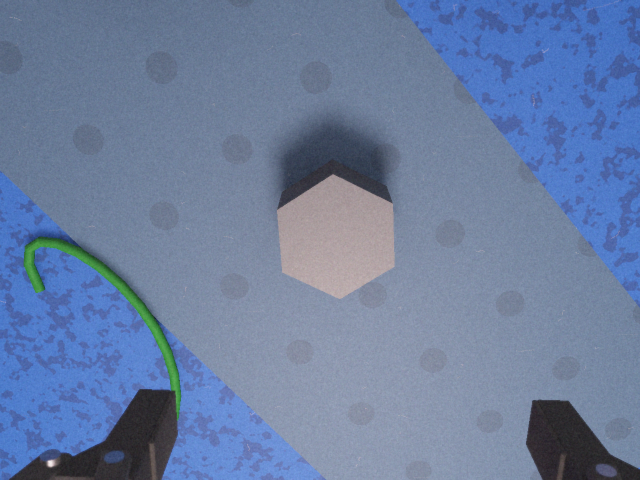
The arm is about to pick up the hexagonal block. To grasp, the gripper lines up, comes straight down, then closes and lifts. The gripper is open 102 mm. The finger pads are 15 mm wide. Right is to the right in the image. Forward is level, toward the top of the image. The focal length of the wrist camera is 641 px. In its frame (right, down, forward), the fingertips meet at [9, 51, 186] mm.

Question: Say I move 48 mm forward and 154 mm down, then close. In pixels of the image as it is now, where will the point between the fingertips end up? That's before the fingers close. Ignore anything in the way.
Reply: [342, 152]

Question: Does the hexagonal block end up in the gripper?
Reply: No.

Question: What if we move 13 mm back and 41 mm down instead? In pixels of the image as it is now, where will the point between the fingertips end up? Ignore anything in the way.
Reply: [347, 380]

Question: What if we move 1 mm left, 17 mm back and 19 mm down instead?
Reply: [346, 427]
